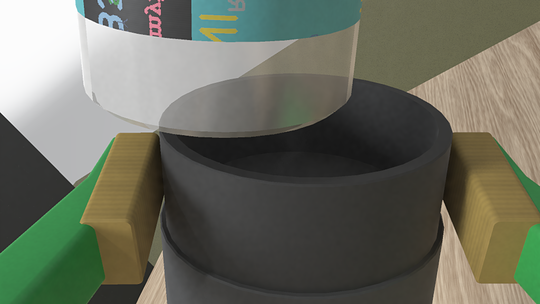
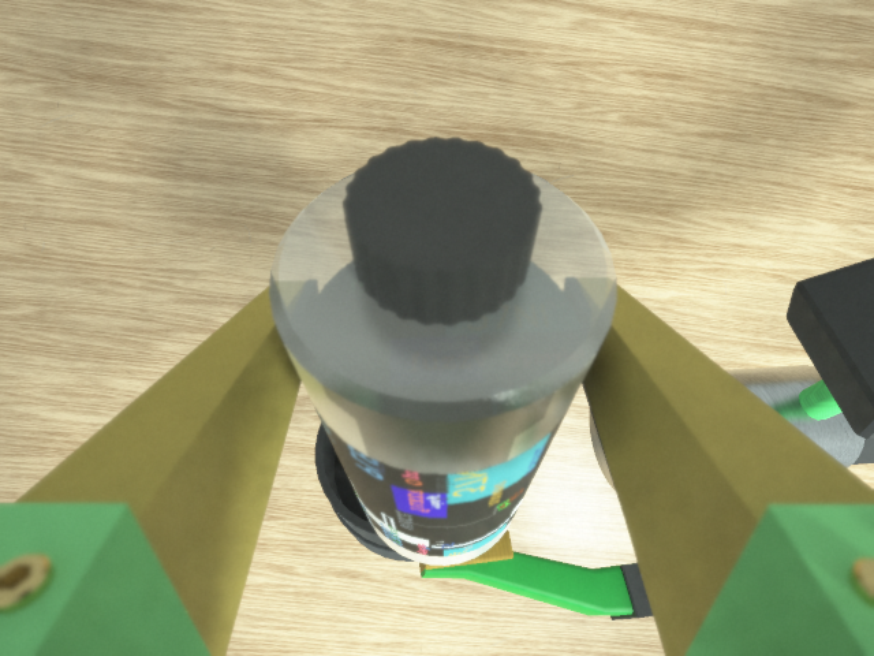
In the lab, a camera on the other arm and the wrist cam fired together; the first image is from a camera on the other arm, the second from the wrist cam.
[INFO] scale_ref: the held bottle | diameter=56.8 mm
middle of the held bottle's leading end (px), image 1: [220, 87]
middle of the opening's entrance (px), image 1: [304, 116]
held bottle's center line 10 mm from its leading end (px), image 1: [221, 42]
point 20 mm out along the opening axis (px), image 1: [307, 36]
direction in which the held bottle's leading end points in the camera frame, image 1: [-0.05, 0.90, 0.44]
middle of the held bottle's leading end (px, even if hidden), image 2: [439, 479]
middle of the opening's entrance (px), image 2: [402, 442]
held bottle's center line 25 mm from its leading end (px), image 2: [440, 455]
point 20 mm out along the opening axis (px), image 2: [399, 424]
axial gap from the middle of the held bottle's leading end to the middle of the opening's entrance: 12 mm
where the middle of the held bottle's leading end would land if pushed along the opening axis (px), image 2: [440, 487]
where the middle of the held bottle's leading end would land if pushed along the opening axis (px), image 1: [221, 136]
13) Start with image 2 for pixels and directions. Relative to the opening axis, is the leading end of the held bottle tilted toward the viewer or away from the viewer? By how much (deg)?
2° toward
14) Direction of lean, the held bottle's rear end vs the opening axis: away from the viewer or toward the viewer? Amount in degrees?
2° away
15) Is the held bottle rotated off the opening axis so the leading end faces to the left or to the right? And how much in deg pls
1° left
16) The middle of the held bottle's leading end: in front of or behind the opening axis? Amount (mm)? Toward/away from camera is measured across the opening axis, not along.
20 mm in front
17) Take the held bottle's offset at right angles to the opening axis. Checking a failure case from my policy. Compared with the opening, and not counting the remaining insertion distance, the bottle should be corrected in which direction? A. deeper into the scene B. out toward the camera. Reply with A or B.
A
